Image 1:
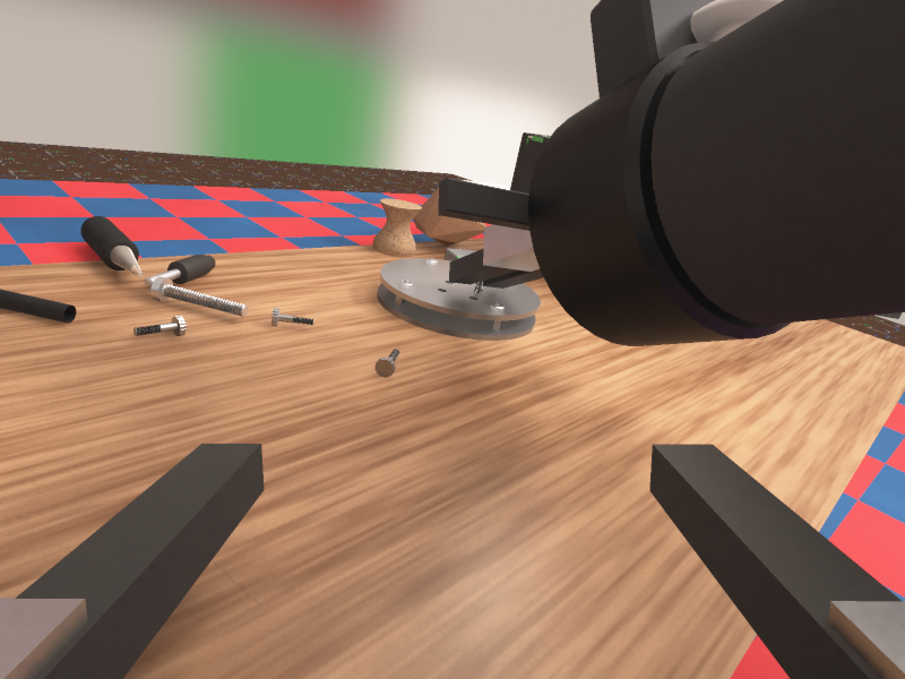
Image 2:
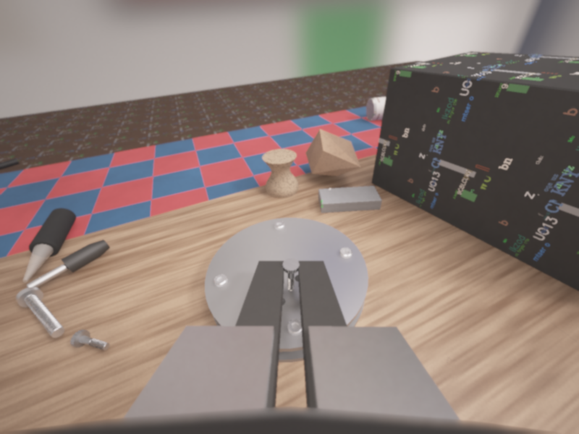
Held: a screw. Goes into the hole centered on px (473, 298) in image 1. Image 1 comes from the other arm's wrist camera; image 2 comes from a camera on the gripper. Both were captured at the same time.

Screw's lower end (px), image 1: (476, 293)
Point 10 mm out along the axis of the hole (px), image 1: (477, 277)
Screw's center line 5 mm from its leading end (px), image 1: (479, 283)
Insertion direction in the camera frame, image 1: [-0.19, 0.91, 0.38]
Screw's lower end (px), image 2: (290, 288)
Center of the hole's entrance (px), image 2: (280, 301)
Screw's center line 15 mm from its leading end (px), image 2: (290, 265)
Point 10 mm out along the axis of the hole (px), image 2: (278, 287)
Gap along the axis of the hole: 0 mm
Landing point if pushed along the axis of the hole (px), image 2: (291, 288)
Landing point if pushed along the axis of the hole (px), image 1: (476, 293)
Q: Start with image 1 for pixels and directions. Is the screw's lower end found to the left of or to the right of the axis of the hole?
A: Right
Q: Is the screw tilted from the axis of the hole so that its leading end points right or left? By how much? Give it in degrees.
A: Left, 1.4 deg
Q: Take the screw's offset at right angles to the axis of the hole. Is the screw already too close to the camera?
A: No
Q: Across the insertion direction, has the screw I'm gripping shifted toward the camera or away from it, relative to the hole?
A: It has shifted away from the camera.
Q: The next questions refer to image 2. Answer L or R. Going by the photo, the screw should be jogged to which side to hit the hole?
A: L
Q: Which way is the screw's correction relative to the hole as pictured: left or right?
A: Left
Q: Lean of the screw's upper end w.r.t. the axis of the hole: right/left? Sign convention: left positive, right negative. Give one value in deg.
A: -3.2
